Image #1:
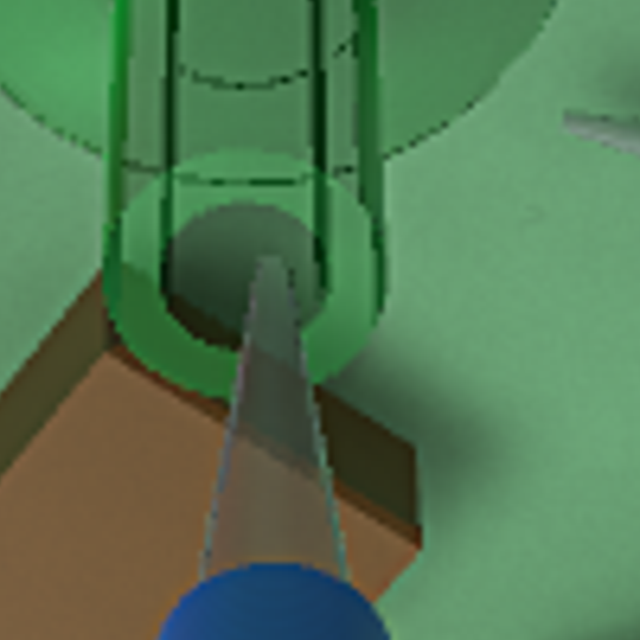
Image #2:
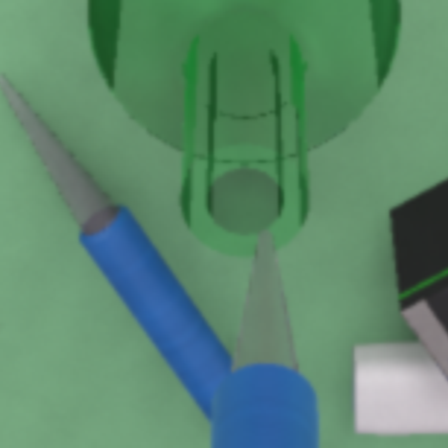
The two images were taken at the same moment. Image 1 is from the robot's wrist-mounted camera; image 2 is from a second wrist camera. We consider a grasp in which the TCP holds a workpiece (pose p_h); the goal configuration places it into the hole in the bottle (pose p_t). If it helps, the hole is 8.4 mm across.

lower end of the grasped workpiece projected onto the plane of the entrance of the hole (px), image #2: (265, 218)
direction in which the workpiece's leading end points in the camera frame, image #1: [-0.01, -0.64, 0.77]
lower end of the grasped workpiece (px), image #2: (265, 235)
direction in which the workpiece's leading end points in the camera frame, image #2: [0.00, -0.62, 0.78]
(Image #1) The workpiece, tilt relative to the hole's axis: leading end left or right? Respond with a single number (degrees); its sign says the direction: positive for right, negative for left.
0
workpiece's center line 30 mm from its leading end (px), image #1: (273, 624)
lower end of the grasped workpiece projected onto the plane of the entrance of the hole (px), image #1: (272, 229)
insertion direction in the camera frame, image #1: [-0.01, -0.63, 0.78]
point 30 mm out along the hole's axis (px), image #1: (245, 620)
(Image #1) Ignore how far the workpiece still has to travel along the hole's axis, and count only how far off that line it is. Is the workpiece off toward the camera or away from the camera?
toward the camera
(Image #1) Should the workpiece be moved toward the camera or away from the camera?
away from the camera
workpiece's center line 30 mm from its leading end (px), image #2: (265, 391)
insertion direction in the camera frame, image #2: [-0.01, -0.63, 0.78]
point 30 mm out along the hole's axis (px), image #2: (245, 353)
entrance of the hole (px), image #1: (245, 277)
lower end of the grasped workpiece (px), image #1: (272, 268)
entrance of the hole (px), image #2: (245, 201)
